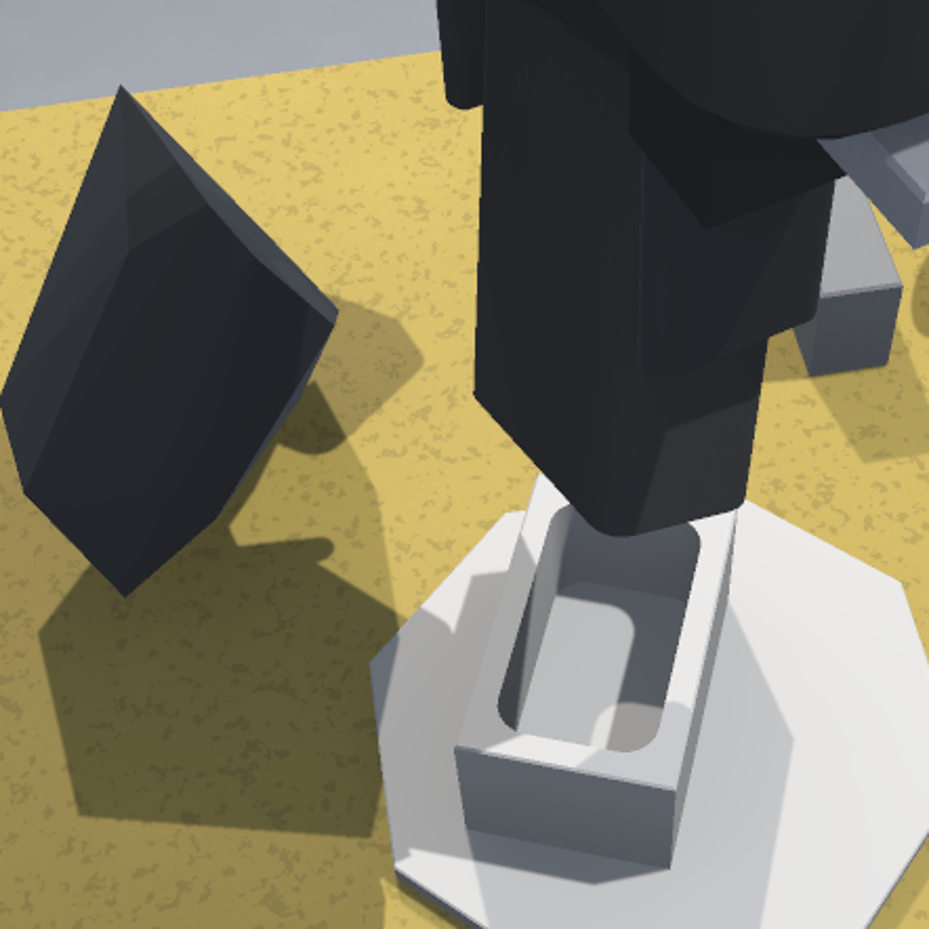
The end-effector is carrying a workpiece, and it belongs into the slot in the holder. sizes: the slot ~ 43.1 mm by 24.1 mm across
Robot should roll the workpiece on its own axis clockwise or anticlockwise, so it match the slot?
clockwise
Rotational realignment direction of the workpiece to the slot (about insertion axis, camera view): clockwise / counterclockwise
clockwise
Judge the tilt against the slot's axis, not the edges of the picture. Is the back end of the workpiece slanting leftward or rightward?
It slants rightward.
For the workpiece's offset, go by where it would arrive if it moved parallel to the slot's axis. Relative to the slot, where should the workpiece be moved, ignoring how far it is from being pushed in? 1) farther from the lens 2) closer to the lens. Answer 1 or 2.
2
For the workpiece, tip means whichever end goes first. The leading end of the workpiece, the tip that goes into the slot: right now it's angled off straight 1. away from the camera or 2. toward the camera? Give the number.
2
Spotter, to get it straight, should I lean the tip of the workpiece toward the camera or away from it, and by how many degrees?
Away from the camera, 19°
